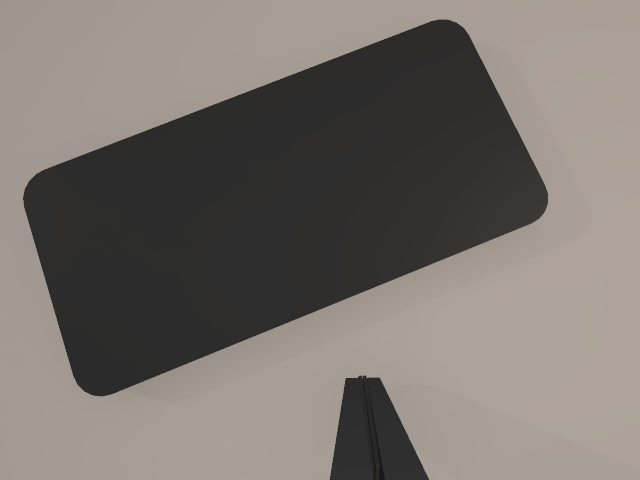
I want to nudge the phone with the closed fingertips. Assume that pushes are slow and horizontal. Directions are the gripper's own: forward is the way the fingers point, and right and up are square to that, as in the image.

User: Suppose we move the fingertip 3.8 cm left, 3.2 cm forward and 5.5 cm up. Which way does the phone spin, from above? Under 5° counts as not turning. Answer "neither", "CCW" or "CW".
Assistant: CW

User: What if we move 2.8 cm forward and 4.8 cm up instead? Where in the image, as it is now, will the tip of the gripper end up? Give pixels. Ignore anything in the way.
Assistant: [356, 216]
